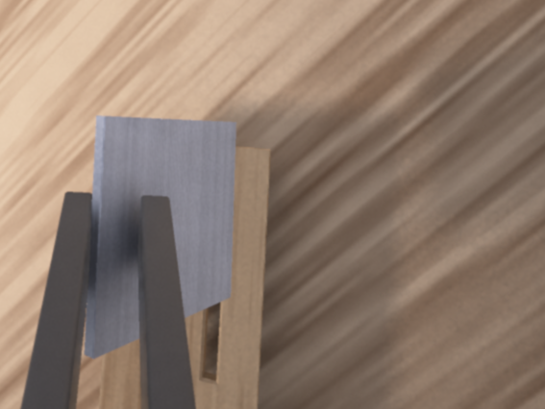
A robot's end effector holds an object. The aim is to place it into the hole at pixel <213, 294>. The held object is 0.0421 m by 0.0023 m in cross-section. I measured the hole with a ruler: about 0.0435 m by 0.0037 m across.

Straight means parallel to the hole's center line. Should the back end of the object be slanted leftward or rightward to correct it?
It should be slanted rightward.
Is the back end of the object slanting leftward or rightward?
It slants leftward.
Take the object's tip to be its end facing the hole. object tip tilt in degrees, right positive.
20
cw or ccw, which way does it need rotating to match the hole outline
cw
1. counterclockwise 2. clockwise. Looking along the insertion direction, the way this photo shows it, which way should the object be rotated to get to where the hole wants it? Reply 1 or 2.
2
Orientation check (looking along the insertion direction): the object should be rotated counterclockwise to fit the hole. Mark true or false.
False
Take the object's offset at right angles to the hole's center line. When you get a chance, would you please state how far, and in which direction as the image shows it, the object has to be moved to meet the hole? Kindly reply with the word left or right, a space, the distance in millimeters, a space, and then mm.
left 5.6 mm
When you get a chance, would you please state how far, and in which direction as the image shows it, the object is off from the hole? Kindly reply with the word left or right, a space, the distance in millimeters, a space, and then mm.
right 5.6 mm
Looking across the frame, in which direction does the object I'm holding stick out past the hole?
To the right.
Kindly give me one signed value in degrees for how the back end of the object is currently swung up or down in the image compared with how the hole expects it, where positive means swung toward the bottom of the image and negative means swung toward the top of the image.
-2°
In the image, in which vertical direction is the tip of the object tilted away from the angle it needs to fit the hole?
Down
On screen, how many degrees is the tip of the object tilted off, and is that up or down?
2°, down
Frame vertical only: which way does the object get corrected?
Toward the bottom
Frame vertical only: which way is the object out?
Toward the top
